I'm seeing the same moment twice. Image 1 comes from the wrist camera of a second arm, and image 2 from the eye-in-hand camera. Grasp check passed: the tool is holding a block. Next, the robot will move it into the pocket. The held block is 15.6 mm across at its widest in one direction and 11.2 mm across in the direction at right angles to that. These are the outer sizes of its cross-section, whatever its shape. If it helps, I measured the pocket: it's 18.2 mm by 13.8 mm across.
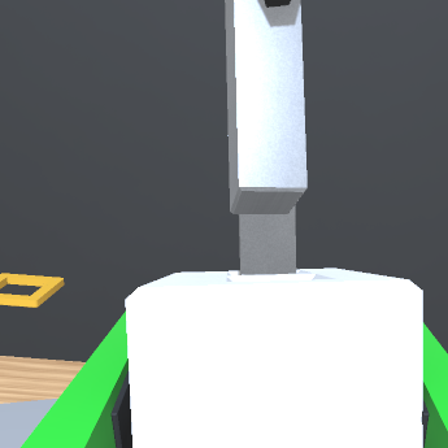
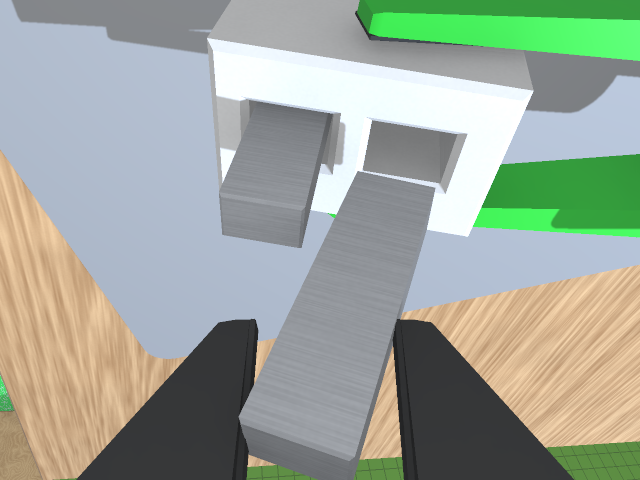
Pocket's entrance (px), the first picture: (276, 277)
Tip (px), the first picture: (266, 203)
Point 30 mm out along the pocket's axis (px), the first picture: (271, 97)
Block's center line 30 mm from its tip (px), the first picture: (261, 38)
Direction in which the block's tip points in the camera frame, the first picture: [0.03, 1.00, -0.08]
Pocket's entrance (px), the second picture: (407, 157)
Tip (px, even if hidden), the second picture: (393, 199)
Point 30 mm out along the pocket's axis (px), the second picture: (401, 260)
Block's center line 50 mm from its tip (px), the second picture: (309, 421)
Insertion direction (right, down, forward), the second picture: [0.14, -0.73, 0.67]
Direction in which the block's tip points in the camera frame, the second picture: [0.32, -0.68, 0.66]
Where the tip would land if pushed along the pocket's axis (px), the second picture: (396, 160)
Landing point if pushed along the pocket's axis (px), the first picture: (268, 277)
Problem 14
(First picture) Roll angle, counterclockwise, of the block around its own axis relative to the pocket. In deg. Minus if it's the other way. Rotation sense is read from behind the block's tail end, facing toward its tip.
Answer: 5
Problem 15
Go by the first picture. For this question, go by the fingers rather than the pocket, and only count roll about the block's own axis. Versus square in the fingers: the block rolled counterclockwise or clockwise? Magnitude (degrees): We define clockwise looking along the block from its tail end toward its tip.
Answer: 0 degrees
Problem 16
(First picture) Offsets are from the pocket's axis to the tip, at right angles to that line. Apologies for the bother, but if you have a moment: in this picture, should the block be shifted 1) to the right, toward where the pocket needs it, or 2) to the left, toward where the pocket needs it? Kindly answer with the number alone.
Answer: 1
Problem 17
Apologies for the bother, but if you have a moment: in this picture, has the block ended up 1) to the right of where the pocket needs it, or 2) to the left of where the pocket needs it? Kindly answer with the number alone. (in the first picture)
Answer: 2
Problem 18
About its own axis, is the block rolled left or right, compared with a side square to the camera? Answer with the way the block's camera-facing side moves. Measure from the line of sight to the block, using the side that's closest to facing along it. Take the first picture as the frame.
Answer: Right
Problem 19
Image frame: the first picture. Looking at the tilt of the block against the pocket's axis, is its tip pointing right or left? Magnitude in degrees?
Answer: 0 degrees
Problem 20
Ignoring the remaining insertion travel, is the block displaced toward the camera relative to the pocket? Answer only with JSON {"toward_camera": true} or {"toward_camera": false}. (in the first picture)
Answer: {"toward_camera": false}
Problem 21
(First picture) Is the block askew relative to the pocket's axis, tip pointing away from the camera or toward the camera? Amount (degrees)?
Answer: Toward, 11 degrees
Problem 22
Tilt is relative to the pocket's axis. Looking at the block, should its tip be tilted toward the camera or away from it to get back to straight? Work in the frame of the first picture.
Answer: away
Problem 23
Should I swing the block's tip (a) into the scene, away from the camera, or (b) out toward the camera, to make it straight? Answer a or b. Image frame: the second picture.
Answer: b
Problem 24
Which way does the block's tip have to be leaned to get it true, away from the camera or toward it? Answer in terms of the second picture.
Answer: Toward
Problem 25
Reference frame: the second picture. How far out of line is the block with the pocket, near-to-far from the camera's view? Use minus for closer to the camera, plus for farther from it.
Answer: +0.9 mm
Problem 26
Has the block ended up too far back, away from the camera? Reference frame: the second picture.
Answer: Yes
